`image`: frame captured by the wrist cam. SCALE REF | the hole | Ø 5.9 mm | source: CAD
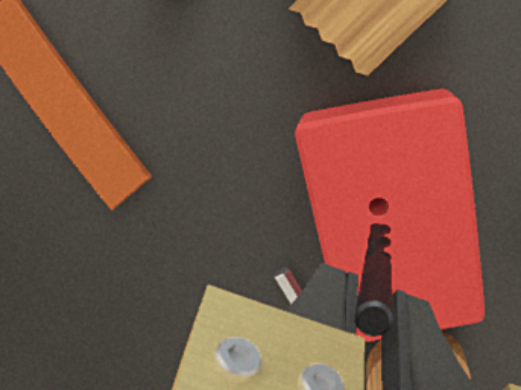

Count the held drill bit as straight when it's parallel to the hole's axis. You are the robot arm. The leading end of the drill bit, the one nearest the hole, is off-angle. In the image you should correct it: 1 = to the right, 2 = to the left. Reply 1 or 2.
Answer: 2

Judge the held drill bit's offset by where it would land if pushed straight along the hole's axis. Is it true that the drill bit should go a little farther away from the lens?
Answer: Yes

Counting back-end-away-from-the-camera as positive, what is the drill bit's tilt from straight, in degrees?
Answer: -11 degrees

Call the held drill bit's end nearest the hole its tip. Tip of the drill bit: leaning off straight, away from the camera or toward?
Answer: Away
